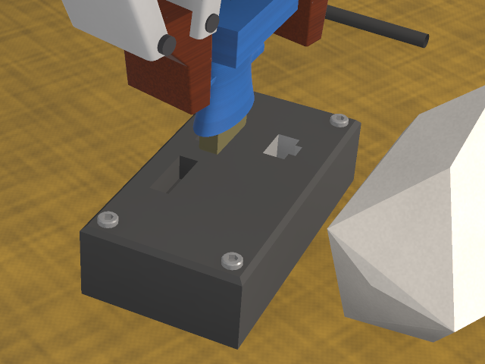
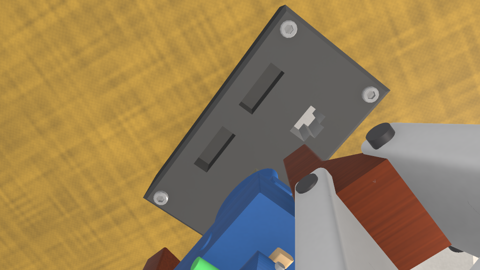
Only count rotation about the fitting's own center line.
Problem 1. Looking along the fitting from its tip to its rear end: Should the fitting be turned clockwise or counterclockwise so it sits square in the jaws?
Counterclockwise
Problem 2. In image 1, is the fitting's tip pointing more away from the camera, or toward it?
Away
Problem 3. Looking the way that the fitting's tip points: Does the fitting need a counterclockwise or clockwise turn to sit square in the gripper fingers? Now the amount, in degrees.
12.6° clockwise
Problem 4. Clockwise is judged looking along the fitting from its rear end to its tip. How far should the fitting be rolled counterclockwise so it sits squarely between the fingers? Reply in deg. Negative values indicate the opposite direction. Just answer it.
-12.6
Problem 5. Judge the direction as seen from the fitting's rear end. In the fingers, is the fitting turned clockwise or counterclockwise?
Counterclockwise
